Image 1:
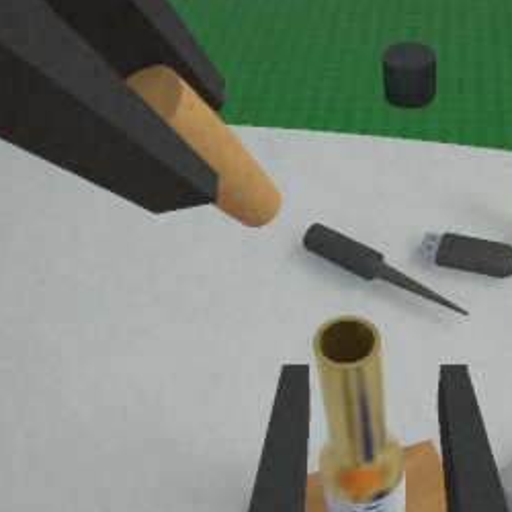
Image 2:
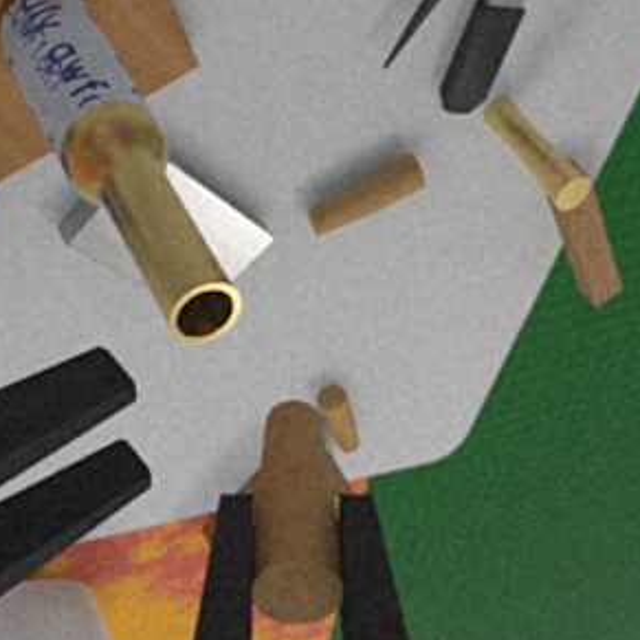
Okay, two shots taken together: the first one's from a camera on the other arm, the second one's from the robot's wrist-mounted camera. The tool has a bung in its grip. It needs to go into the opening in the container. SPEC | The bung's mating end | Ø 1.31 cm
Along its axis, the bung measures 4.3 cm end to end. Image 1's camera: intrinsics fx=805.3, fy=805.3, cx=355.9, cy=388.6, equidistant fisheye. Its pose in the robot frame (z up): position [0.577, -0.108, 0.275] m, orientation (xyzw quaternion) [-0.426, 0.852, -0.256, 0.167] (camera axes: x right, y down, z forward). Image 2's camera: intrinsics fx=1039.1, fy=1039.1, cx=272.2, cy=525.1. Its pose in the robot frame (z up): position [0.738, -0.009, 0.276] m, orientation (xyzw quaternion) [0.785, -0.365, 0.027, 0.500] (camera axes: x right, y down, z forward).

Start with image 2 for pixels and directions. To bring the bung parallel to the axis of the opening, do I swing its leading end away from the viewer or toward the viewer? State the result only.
toward
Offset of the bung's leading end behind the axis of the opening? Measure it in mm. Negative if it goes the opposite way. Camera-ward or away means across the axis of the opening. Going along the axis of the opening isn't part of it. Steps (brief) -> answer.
Image 2: leading end at [293, 422], opening at [205, 314]
Image 1: leading end at [258, 204], opening at [346, 341]
Let g be the gap along the axis, d the offset away from image 2's camera, and s the offset to the right in image 2
s ≈ 4.3 mm
In image 2 it looks 24.4 mm out along the axis: 0.75 g + 0.67 d - 0.01 s = 24.4
In image 1 it looks -14.3 mm across the axis (right is positive): 0.98 d - 0.2 s = -14.3
Solving: g = 44.8 mm, d = -13.7 mm
Answer: -13.7
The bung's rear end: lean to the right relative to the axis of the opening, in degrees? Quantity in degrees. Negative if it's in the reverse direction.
-17
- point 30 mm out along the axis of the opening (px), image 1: [336, 253]
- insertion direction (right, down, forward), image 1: [0.07, 0.58, 0.81]
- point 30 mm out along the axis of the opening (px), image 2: [261, 414]
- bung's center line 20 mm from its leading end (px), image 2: [295, 494]
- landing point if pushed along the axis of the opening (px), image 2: [200, 263]
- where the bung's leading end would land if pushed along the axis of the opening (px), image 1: [287, 343]
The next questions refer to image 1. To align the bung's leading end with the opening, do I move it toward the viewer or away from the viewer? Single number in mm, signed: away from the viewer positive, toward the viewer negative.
-2.3
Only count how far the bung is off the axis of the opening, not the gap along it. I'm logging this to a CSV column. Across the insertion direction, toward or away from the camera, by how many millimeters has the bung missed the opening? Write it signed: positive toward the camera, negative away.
-2.3
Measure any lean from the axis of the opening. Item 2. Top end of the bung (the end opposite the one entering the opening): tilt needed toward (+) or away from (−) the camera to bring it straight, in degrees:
-21°
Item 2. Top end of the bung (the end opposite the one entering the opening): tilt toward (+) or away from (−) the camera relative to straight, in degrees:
21°
